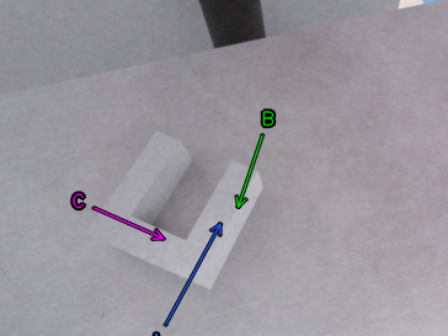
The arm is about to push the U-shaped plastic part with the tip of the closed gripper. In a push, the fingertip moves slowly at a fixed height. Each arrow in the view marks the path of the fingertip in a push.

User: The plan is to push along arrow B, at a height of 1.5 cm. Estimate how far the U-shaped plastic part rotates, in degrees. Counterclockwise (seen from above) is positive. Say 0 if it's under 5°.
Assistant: -19

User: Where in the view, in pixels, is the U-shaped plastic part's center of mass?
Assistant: (177, 215)

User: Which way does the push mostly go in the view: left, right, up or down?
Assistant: down

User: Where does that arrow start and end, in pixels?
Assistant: From (262, 134) to (238, 207)
